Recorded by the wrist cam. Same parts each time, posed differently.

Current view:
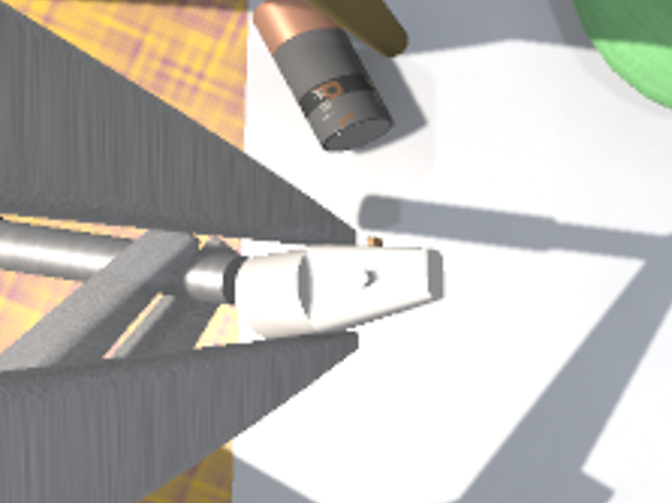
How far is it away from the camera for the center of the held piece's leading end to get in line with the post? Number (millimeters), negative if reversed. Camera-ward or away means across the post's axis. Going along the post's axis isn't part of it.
-2.5
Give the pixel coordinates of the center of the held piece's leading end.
(267, 297)
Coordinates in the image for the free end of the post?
(240, 280)

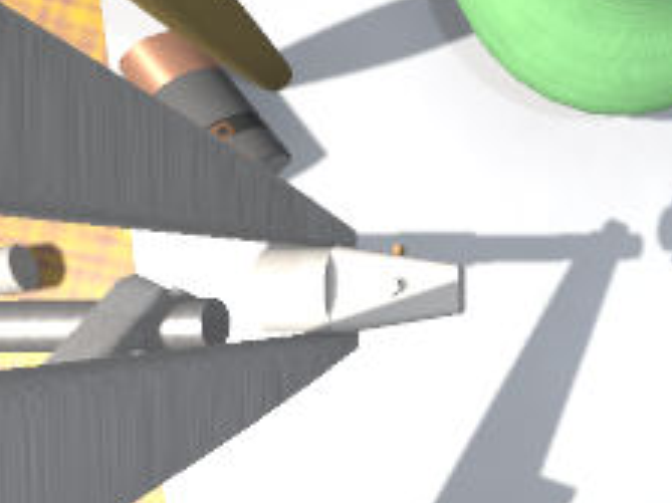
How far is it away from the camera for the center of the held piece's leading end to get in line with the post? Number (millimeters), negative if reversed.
0.1
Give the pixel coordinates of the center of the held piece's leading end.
(271, 290)
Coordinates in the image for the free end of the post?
(216, 324)

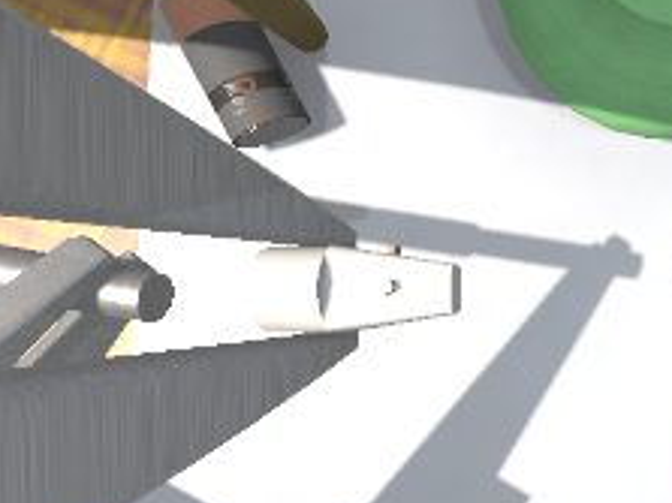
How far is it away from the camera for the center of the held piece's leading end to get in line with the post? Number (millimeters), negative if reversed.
-1.0
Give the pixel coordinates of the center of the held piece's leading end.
(269, 290)
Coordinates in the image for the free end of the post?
(156, 297)

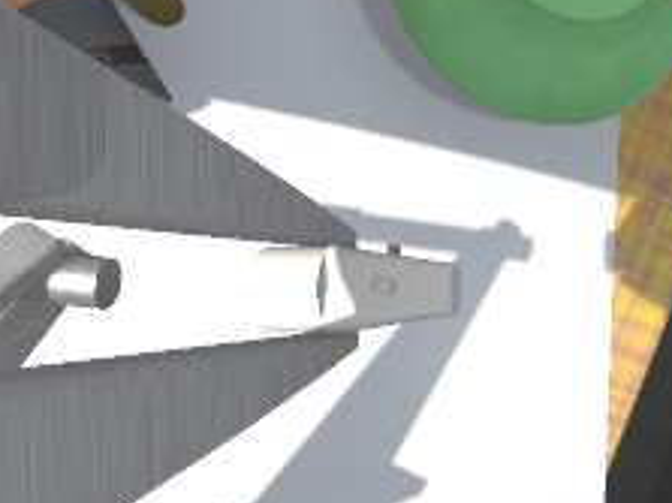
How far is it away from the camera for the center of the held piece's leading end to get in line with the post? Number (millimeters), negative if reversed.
2.6
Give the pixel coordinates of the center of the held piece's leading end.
(269, 290)
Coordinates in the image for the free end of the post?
(108, 283)

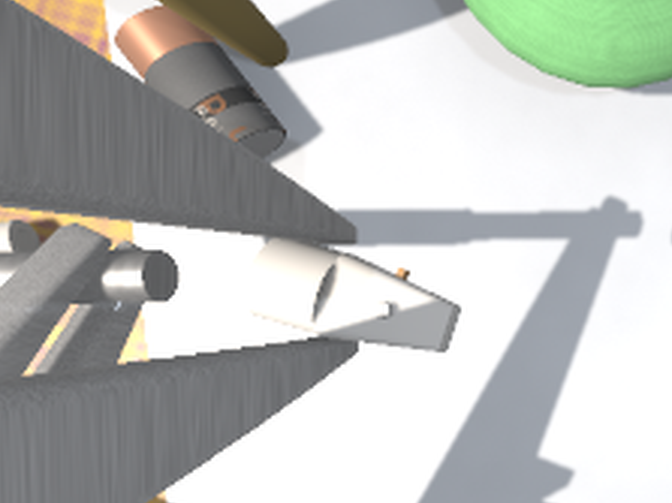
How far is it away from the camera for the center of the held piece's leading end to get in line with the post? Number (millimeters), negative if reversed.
-4.2
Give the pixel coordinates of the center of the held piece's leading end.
(271, 275)
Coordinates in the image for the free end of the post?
(161, 276)

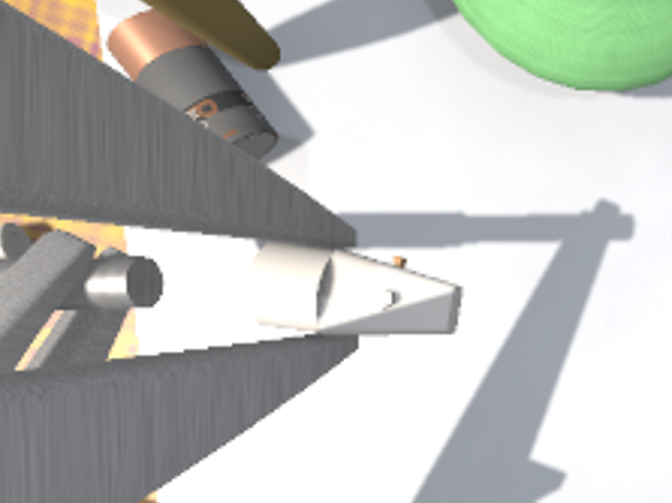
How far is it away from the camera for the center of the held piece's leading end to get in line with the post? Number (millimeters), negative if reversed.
-3.5
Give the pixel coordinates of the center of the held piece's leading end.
(270, 282)
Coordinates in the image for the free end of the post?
(145, 282)

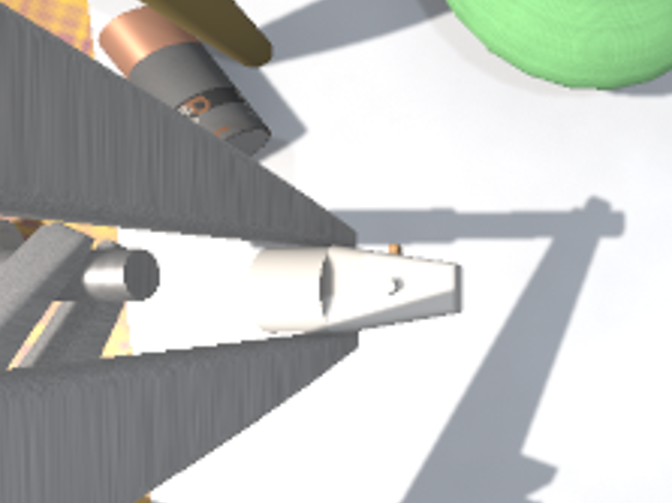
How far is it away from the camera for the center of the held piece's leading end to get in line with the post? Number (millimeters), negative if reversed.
-0.9
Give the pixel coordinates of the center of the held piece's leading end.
(270, 290)
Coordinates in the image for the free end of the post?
(142, 274)

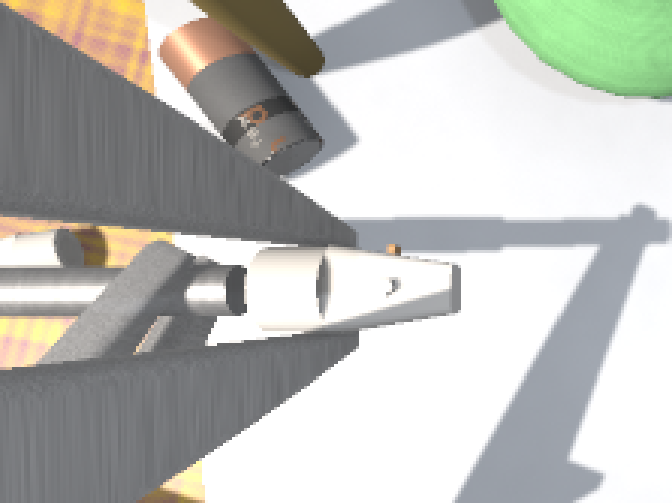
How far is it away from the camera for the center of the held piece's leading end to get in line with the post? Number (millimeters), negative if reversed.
0.0
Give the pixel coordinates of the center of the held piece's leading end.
(269, 290)
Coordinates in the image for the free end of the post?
(240, 290)
